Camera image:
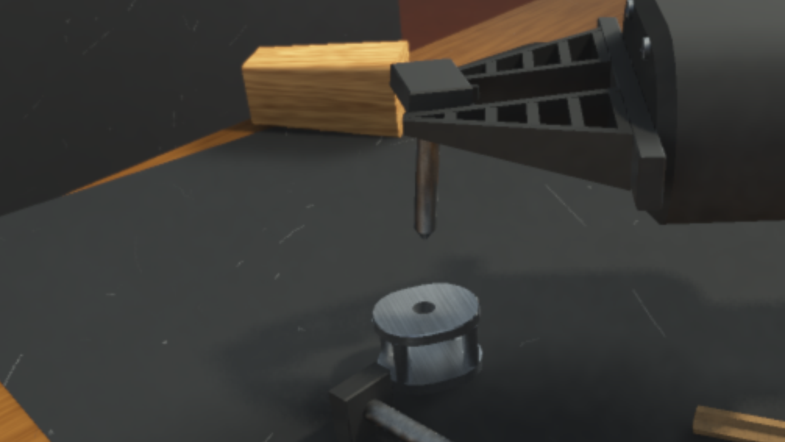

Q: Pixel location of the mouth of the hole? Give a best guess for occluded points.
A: (423, 307)
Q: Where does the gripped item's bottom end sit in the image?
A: (424, 238)
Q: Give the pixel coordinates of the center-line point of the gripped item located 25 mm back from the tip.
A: (427, 164)
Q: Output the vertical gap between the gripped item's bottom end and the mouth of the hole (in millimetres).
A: 13.1
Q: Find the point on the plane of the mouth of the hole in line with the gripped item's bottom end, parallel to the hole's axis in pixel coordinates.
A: (427, 275)
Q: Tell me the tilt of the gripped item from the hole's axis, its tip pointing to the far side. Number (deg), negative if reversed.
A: 6
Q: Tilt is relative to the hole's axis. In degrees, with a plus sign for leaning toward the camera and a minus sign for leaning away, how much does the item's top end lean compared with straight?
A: +6°
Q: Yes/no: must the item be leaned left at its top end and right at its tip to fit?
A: yes
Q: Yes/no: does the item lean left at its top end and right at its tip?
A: no
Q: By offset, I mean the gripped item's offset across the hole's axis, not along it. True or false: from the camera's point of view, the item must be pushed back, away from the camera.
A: False
